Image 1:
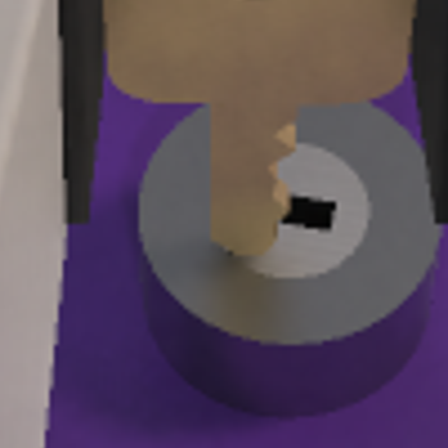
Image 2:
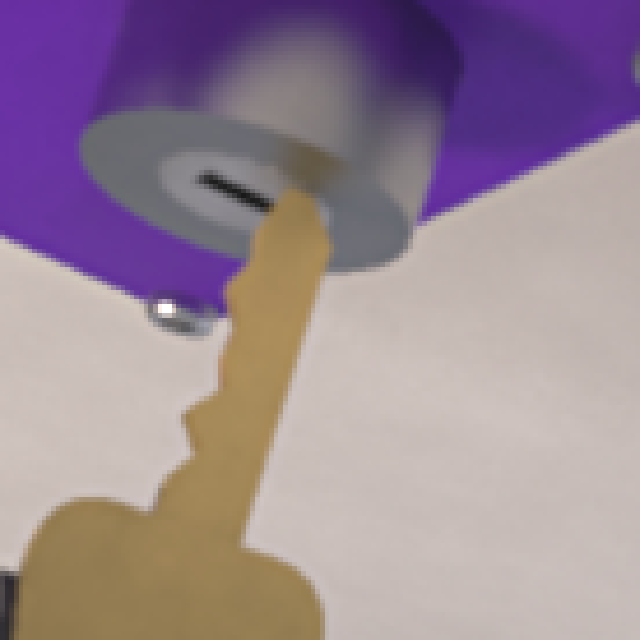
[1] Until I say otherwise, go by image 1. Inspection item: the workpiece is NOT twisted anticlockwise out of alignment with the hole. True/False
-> False

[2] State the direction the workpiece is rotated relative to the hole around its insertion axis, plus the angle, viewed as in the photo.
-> counterclockwise, 13°

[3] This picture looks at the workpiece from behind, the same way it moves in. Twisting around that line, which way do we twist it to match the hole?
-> Clockwise.

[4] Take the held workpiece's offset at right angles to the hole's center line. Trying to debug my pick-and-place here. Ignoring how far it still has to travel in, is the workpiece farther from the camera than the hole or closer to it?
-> Closer

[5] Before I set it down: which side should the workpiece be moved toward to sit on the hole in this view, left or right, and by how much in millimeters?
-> Right, 3 millimeters

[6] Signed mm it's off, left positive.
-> 3 mm

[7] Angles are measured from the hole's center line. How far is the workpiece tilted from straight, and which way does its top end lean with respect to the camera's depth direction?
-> 4 degrees, top end toward the camera

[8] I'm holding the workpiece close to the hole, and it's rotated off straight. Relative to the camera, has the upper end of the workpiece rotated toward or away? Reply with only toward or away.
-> toward

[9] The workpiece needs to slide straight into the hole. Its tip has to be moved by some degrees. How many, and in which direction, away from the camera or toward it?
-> 4 degrees, toward the camera.
